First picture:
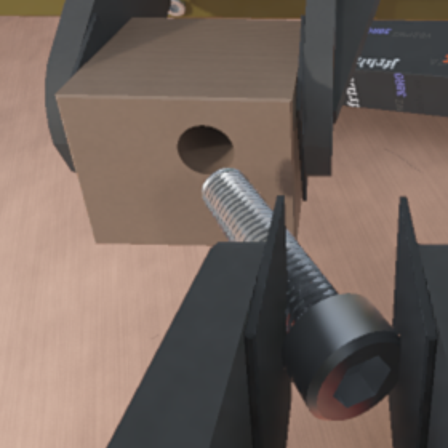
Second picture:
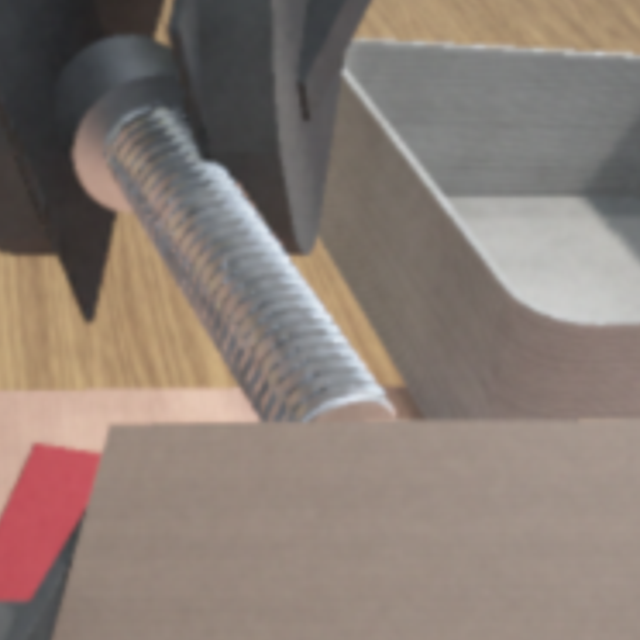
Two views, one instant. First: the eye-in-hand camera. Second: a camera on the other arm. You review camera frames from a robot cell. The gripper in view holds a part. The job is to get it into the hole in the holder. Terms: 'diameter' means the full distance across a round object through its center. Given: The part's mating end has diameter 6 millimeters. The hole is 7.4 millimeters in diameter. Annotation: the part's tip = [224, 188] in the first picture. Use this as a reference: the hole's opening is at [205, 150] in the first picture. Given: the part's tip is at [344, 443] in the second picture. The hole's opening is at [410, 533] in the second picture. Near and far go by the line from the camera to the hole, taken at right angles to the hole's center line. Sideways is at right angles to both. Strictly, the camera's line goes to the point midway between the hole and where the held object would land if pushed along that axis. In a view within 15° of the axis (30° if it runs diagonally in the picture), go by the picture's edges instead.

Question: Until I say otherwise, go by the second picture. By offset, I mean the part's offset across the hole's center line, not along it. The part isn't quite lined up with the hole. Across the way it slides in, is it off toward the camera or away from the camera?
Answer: away

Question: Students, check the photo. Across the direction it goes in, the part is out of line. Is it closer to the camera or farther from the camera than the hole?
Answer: Farther

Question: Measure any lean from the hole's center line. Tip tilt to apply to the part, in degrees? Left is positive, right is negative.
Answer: +29.5°

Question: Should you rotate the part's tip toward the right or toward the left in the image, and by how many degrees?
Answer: Toward the left, 29.5°

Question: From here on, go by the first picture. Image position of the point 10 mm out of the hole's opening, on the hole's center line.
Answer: [188, 194]

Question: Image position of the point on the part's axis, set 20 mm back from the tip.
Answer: [295, 288]

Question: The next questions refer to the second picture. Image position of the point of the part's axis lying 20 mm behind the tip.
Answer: [193, 211]

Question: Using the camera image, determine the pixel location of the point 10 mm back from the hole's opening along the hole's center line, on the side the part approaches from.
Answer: [418, 370]

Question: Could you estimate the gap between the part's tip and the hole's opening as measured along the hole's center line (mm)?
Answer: 6.6

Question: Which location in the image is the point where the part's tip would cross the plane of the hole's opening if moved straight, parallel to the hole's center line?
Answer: [333, 553]

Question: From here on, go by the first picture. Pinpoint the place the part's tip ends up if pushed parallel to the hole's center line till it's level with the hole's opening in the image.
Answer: [233, 160]
